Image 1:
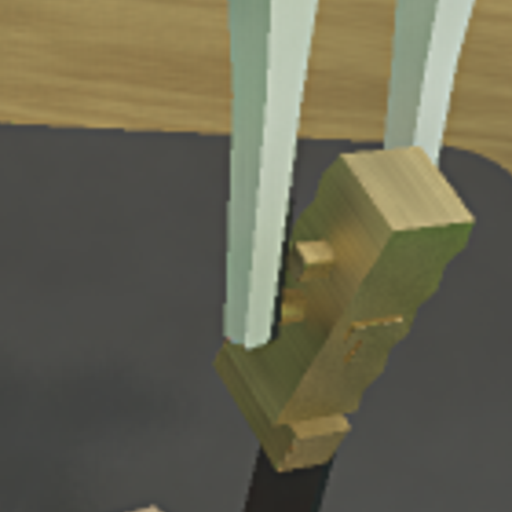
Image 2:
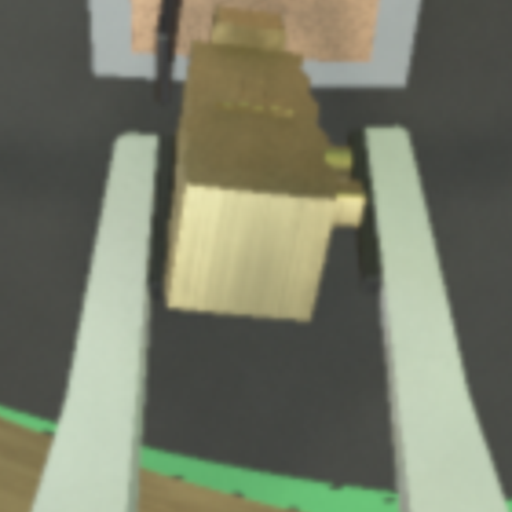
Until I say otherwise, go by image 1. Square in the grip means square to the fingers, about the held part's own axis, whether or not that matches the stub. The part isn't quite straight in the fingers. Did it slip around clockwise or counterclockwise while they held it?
It slipped around clockwise, 10 degrees.

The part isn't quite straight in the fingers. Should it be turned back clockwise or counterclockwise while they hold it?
It should be turned back counterclockwise, 10 degrees.

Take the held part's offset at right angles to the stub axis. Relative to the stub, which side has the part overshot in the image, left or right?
Left

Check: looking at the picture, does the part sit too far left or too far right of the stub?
Too far left

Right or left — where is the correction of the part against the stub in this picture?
Right

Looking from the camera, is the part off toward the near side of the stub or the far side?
Near side

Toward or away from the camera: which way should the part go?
Away from the camera

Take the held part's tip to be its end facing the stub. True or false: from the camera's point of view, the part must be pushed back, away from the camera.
True

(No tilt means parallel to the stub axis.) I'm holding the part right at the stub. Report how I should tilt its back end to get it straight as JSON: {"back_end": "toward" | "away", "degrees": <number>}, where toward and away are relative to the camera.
{"back_end": "away", "degrees": 14}

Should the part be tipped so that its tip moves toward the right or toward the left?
Its tip should move toward the right.

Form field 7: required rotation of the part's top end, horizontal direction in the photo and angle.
Left, 13°

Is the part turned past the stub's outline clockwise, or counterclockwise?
clockwise
